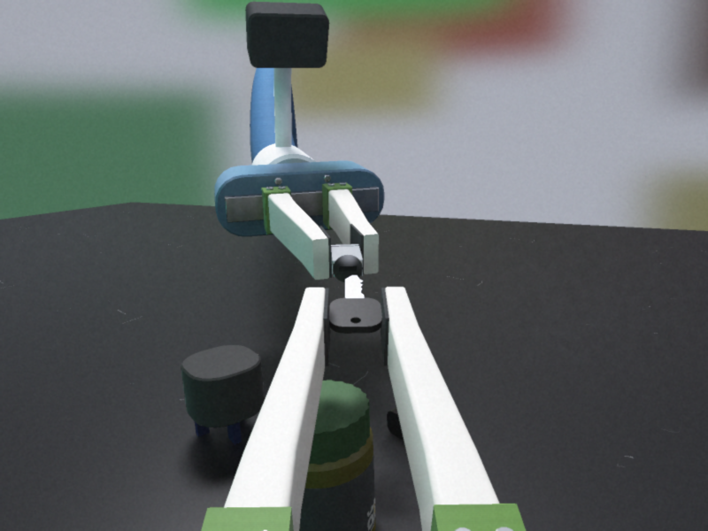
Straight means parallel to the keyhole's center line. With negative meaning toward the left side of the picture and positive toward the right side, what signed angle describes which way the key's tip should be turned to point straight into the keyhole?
-4.5°

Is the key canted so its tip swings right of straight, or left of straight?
Right

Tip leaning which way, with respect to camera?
Toward the camera.

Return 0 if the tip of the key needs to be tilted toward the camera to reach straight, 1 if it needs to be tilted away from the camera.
1

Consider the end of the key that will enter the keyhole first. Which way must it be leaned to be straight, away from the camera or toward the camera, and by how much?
Away from the camera, 6.4°

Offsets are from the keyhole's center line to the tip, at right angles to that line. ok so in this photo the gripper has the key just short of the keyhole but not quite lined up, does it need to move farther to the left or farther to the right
farther to the left

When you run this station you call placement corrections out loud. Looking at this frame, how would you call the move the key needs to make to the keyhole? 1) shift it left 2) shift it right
1

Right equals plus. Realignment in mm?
-2.2 mm
